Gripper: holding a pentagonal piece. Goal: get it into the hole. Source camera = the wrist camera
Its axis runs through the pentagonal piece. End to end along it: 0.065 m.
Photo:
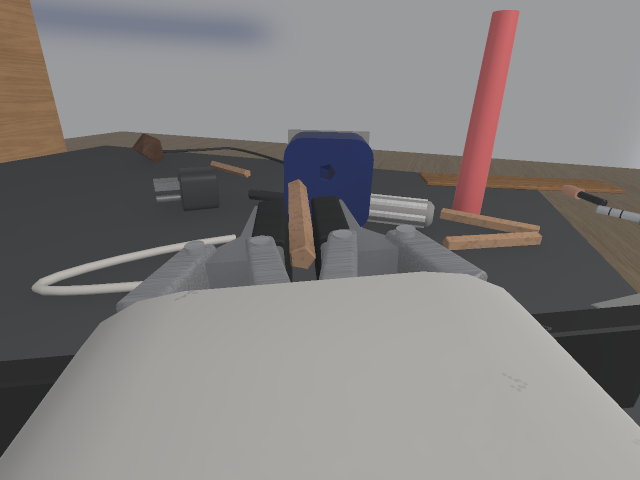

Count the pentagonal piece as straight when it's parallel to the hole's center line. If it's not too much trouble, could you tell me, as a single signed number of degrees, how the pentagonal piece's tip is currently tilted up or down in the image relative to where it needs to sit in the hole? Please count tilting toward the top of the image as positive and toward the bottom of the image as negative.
+4.7°
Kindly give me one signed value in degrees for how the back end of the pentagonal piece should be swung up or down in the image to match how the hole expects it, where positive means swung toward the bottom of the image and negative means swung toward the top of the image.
-4.7°
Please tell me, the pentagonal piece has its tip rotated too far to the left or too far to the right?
Too far to the left.
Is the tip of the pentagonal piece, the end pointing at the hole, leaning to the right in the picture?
No
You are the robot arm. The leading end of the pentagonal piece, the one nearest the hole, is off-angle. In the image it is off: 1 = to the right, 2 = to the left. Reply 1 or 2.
2
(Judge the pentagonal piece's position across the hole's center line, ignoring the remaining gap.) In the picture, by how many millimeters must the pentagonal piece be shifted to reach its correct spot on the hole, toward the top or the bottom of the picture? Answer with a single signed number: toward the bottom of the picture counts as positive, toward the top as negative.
+1 mm
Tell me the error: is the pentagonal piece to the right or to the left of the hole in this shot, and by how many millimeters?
To the left, 14 millimeters
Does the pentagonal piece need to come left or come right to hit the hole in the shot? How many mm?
Right, 14 mm
